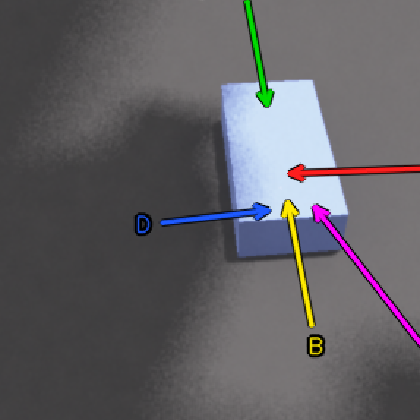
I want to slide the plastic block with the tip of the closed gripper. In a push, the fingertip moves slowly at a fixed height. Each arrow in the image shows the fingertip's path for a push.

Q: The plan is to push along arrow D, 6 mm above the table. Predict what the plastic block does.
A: It slides, and turns counterclockwise by about 35° (seen from above).
